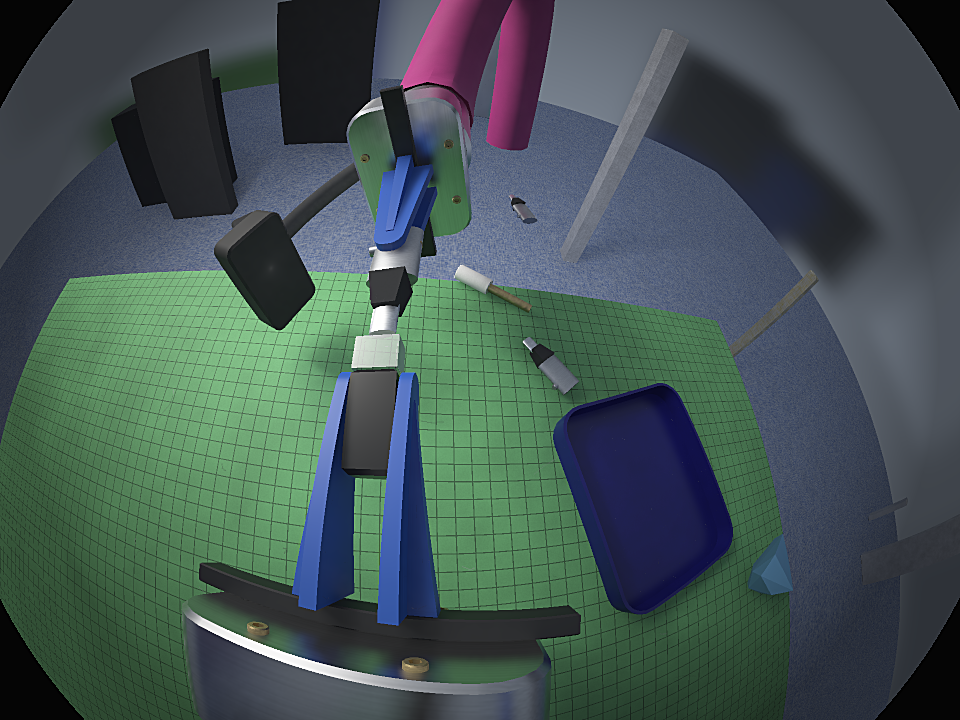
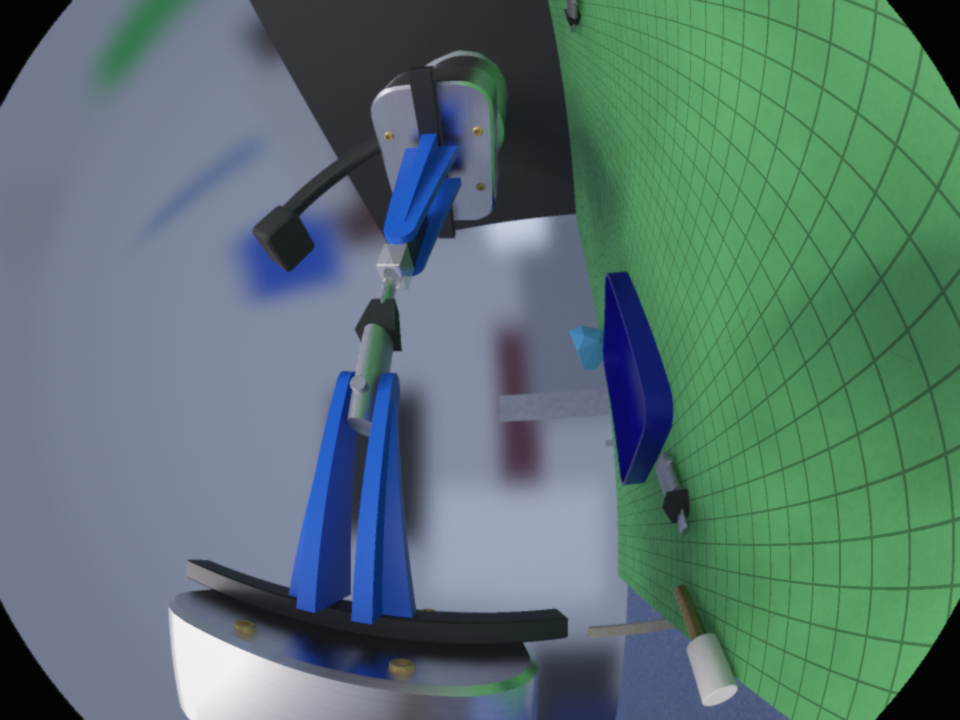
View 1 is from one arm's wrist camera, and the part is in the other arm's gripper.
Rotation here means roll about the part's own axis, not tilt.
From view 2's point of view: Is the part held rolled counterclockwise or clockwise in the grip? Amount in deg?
0 deg
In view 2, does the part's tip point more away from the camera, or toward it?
Away
